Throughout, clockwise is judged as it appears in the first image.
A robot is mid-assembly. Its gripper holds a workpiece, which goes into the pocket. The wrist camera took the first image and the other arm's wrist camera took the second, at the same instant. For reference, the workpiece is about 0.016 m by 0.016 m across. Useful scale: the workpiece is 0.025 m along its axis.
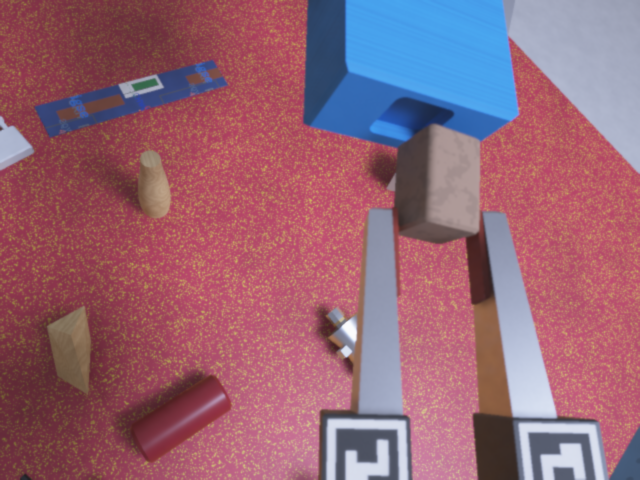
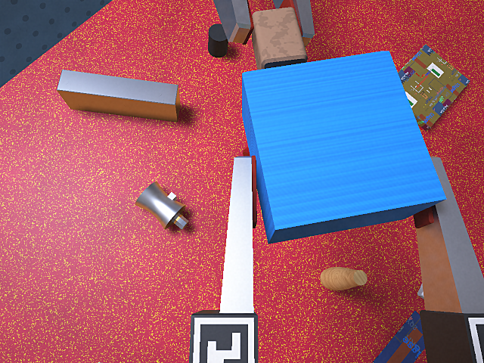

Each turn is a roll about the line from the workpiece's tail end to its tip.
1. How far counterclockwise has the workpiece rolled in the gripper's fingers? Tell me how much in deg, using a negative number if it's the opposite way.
-22
